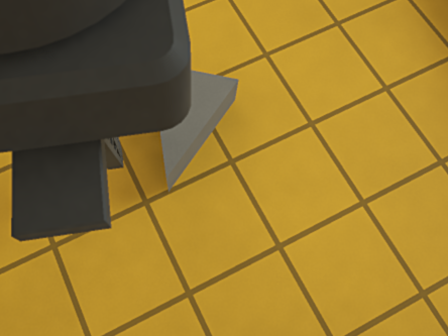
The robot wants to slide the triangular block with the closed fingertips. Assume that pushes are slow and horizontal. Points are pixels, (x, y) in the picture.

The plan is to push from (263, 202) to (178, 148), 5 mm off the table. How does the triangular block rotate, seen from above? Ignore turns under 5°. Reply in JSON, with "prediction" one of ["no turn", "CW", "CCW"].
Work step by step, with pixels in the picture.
In the picture, it goes mostly left.
The center of mass is at (186, 114).
The push's line passes below the center of mass.
Pushing left, below the center of mass, turns it clockwise.
Answer: {"prediction": "CW"}
